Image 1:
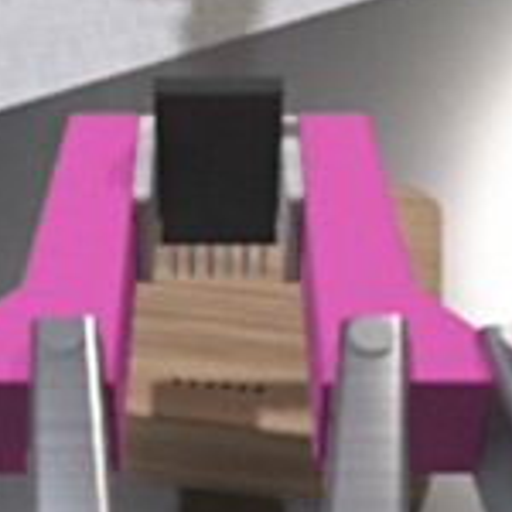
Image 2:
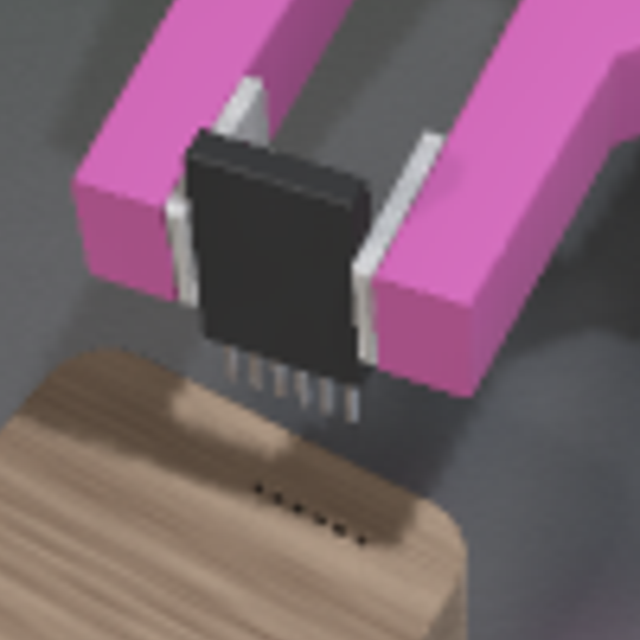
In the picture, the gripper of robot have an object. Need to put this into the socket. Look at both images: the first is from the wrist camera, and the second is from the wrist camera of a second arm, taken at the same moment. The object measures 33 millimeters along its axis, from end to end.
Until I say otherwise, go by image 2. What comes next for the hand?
Swing the object's tail end 2.2° to the near side, pivoting on its lower end. Twist it 8.5° clockwise, as seen from its tail end. Move the object 0.6 mm to the far side. Then slide it straight in.
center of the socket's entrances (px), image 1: (217, 385)
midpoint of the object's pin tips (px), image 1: (218, 274)
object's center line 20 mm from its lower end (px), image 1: (218, 166)
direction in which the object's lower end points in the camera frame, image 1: [0.00, 0.77, 0.64]
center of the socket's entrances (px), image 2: (310, 513)
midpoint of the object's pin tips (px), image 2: (292, 396)
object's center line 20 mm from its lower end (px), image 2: (282, 264)
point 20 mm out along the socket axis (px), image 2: (298, 404)
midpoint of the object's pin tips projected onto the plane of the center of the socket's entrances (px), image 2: (306, 519)
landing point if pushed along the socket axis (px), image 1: (218, 381)
